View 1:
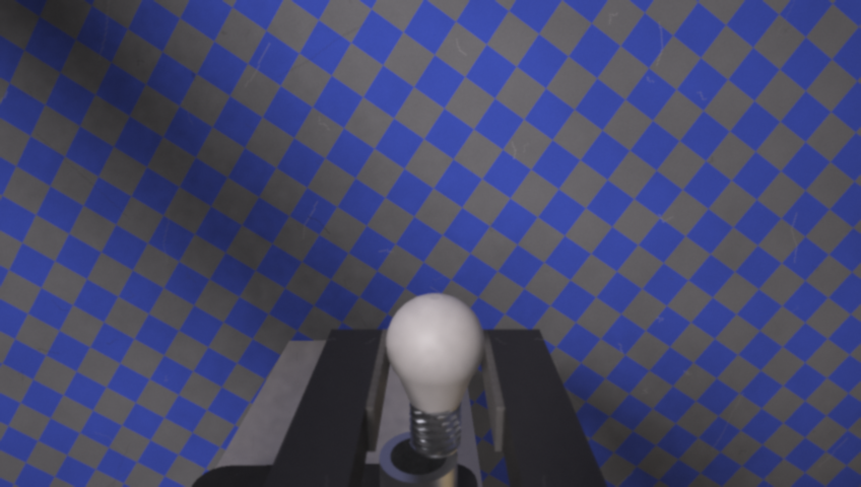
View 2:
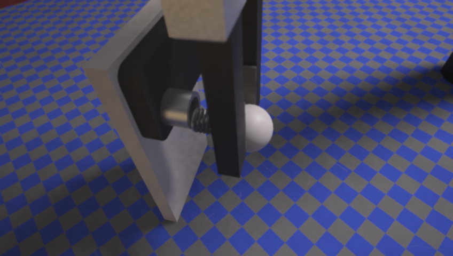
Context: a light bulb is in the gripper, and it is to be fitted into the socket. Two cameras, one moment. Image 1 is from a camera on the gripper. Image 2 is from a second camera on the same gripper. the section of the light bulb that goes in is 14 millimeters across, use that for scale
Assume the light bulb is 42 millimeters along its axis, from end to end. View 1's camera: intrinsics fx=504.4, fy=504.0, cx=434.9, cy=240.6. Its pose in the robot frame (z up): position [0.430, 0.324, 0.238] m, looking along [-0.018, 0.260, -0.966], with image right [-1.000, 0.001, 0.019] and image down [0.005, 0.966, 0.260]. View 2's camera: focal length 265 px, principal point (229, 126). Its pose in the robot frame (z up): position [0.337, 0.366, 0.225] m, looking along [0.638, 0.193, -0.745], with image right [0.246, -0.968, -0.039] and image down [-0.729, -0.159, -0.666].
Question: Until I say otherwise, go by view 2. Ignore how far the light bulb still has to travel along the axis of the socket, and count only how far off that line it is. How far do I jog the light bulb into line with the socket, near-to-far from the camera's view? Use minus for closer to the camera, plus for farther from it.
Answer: +1.4 mm
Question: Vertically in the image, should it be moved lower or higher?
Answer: Higher
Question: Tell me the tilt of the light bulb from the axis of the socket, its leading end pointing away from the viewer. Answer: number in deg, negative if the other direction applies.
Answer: 0
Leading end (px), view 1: (435, 442)
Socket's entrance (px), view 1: (418, 454)
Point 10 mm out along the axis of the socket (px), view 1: (418, 422)
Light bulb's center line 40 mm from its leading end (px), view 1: (435, 304)
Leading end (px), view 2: (195, 119)
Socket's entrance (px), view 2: (194, 110)
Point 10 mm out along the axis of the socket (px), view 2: (211, 113)
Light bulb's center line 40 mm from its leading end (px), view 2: (268, 131)
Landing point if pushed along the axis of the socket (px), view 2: (191, 119)
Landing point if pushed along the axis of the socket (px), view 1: (435, 449)
